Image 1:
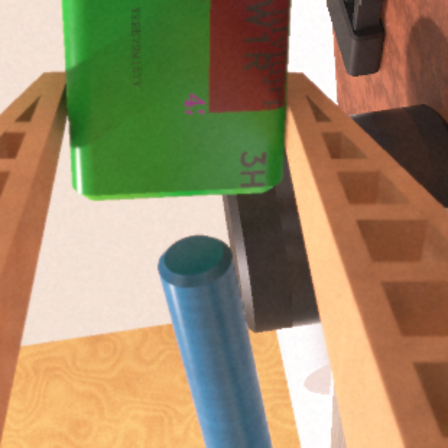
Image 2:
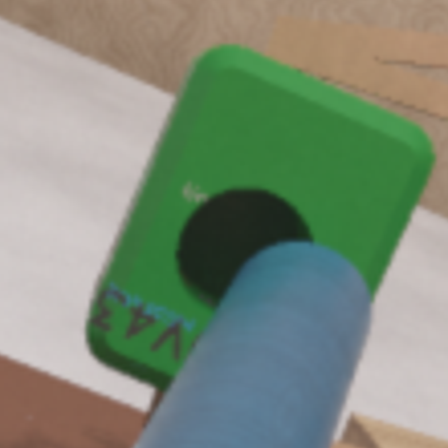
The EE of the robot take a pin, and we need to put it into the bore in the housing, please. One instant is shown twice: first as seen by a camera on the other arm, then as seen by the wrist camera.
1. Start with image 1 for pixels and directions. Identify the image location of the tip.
(193, 254)
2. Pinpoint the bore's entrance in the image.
(180, 164)
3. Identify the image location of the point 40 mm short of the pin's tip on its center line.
(230, 411)
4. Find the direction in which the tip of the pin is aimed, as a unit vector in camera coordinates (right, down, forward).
[-0.19, -0.85, -0.49]
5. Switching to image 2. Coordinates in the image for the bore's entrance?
(245, 256)
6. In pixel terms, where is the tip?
(301, 310)
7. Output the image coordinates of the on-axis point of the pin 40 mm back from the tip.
(242, 437)
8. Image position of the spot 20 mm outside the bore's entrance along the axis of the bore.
(255, 274)
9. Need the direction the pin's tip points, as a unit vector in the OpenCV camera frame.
[0.14, -0.36, 0.92]
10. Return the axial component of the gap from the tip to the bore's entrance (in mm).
14.7 mm
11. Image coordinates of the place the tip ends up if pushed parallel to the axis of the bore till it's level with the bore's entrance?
(291, 294)
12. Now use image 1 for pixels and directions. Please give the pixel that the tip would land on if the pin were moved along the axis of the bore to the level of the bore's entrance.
(193, 178)
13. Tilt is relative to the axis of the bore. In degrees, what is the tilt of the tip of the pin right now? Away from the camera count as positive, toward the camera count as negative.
-7°
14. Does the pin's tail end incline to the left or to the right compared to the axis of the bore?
Right
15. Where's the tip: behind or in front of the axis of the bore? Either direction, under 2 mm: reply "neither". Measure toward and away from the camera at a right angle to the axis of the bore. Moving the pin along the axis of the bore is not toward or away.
In front
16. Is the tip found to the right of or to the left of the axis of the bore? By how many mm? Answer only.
Right, 2.2 mm
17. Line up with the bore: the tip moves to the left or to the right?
Left
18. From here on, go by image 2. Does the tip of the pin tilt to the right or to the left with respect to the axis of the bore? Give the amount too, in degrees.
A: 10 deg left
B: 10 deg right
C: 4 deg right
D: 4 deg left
B
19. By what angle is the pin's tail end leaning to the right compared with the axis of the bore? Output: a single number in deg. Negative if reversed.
-10
